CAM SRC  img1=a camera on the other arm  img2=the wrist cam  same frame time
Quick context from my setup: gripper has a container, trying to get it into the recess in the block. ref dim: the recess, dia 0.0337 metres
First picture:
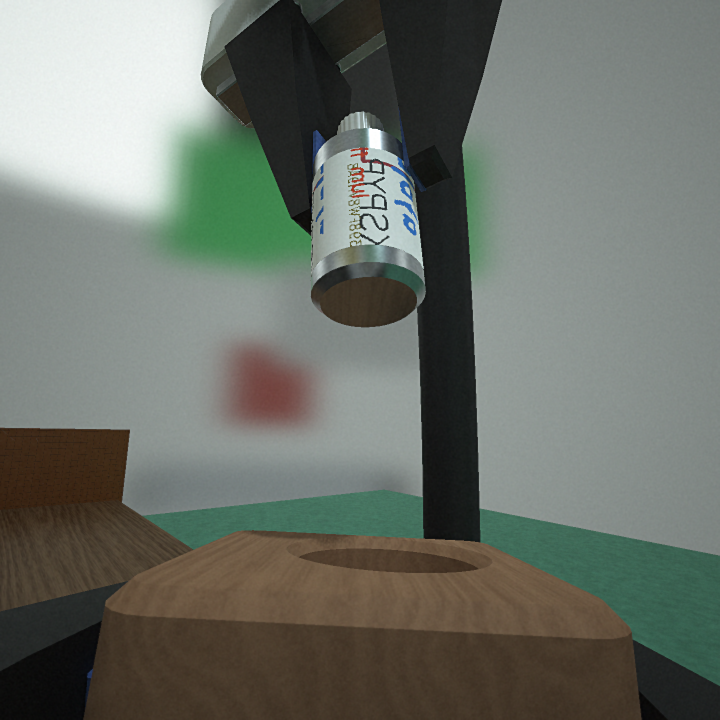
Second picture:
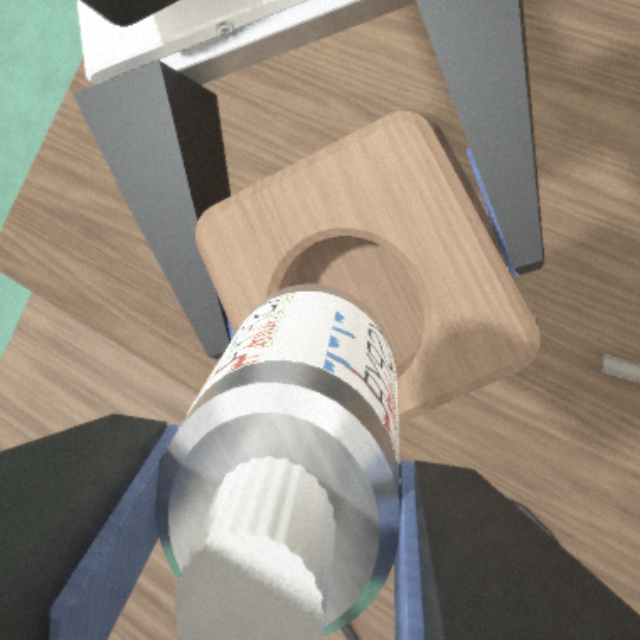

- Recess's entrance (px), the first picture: [387, 551]
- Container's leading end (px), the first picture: [368, 304]
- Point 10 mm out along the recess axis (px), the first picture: [389, 495]
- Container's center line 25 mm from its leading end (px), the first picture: [364, 214]
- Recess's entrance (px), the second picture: [346, 315]
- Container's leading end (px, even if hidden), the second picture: [314, 363]
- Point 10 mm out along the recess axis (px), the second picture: [337, 326]
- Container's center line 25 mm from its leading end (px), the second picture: [293, 444]
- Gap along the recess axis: 49.1 mm
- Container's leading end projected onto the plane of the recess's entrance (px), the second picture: [366, 298]
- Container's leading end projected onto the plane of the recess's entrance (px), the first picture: [357, 551]
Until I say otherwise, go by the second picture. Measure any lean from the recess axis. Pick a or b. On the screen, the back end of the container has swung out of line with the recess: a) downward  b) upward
a
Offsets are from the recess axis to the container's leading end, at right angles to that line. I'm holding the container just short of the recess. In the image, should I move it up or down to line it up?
down
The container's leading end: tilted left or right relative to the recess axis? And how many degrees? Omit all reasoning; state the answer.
7° left
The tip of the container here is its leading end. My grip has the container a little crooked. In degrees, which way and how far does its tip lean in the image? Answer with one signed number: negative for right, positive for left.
7°
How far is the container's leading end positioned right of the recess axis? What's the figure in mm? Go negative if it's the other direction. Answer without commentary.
4.5
